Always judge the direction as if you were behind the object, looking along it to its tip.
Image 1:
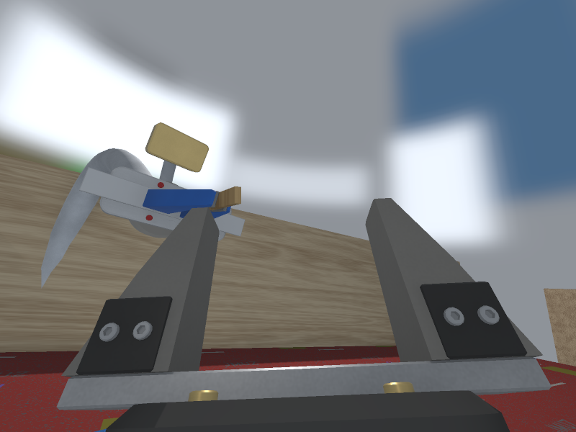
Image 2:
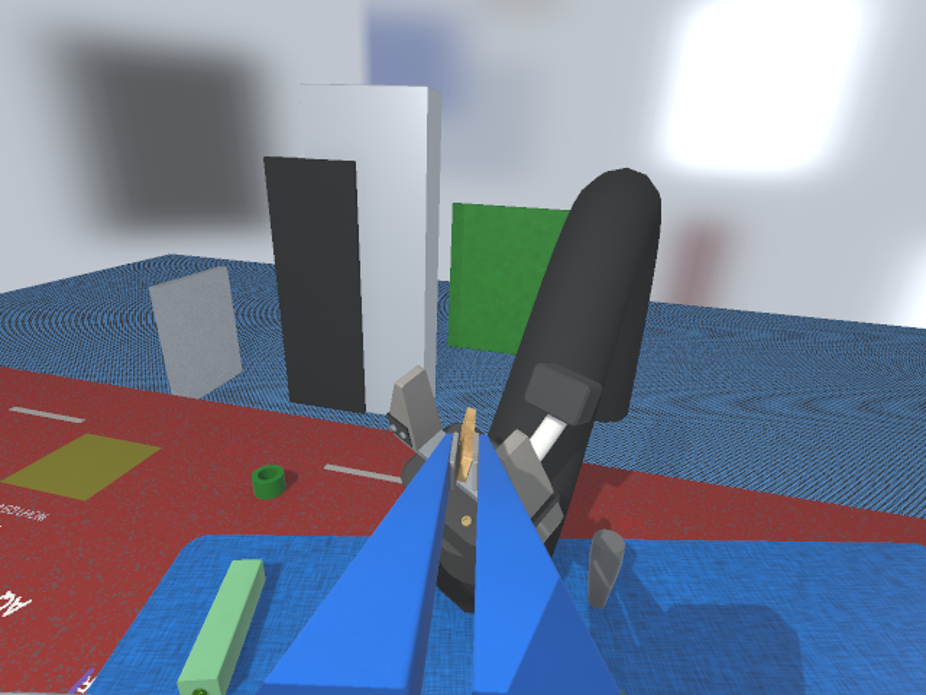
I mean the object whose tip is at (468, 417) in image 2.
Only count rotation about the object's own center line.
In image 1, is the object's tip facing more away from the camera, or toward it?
Toward
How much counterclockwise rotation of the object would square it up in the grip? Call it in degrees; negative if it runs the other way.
+15
